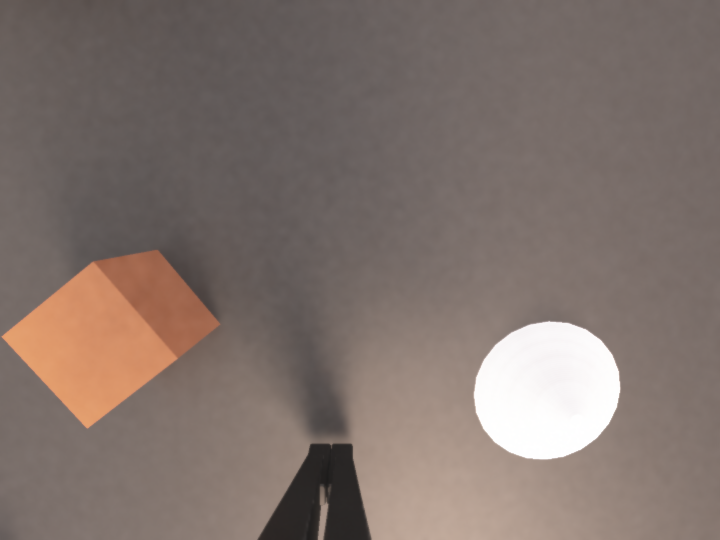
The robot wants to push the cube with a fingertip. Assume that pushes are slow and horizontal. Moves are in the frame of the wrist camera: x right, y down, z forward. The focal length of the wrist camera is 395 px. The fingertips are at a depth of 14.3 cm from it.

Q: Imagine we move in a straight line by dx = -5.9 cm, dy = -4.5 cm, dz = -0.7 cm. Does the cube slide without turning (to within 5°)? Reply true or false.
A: true

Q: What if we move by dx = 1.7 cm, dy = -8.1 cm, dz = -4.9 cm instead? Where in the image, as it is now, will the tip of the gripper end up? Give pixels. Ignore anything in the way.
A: (389, 205)

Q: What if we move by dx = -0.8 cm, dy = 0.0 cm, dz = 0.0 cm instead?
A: (309, 451)

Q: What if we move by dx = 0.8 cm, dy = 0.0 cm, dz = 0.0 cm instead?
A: (352, 451)
